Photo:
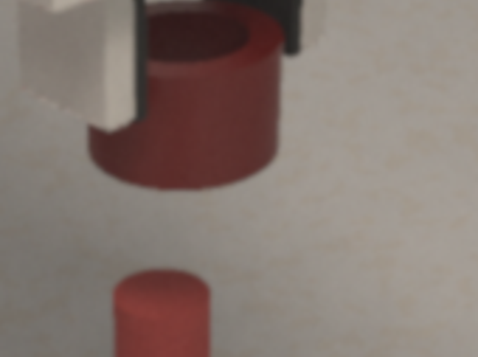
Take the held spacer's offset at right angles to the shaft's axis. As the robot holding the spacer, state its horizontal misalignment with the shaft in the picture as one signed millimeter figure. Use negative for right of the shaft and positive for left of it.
-3.1 mm
